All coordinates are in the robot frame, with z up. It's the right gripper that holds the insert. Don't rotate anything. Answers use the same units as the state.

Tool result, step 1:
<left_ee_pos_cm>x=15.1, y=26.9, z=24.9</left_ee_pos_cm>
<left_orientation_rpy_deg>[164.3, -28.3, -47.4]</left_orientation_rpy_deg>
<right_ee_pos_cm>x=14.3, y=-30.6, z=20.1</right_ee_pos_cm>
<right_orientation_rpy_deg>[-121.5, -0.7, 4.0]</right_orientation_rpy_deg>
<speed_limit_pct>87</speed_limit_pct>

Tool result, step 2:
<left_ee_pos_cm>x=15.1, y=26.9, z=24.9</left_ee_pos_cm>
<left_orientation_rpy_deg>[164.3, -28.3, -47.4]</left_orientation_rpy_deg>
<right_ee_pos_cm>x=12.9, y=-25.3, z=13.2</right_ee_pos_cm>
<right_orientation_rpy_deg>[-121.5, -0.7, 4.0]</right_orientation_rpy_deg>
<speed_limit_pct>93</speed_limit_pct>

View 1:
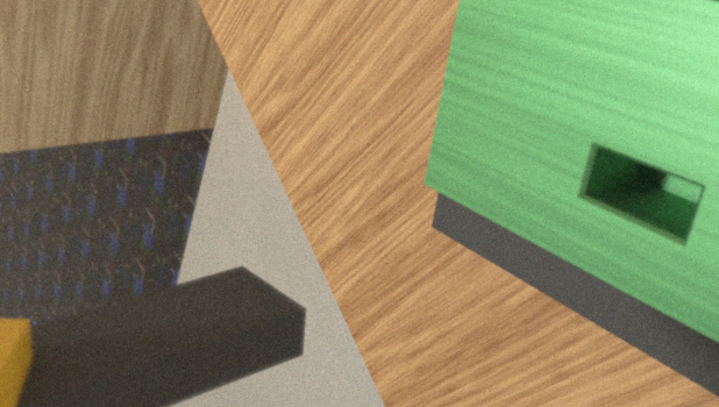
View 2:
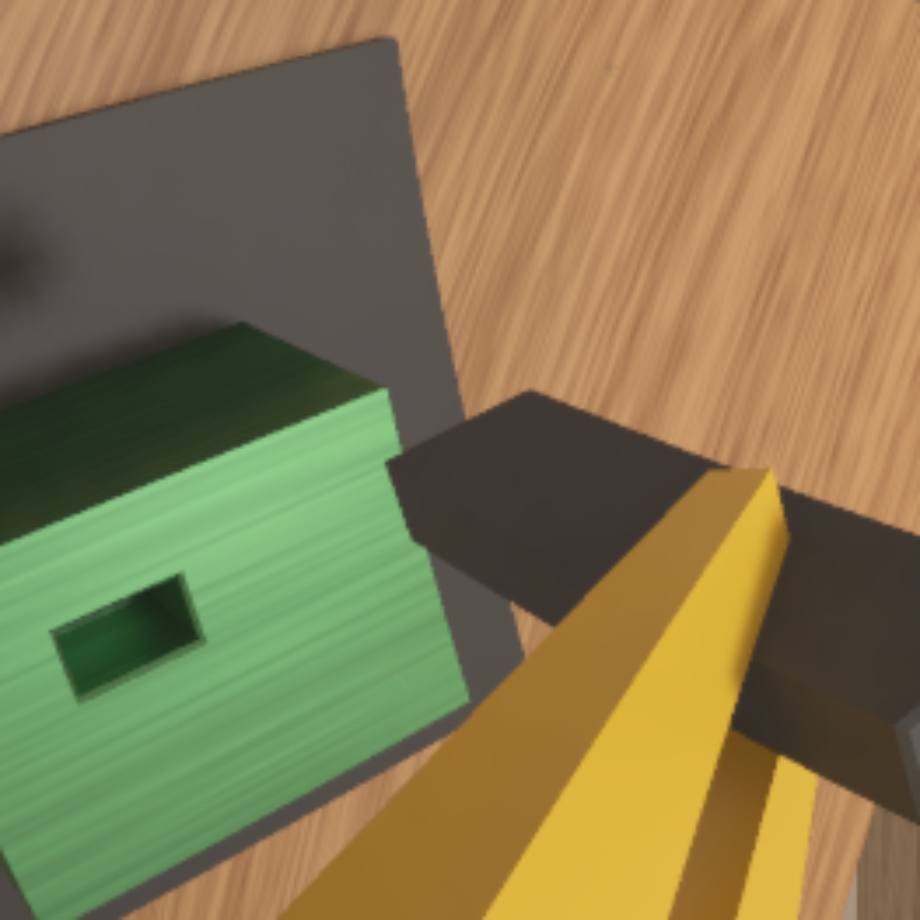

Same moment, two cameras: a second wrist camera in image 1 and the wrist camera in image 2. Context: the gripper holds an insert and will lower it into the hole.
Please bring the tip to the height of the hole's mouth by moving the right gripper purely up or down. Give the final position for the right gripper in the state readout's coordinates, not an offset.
x=12.9, y=-25.3, z=8.8

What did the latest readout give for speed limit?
93%

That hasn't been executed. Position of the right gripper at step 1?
x=14.3, y=-30.6, z=20.1
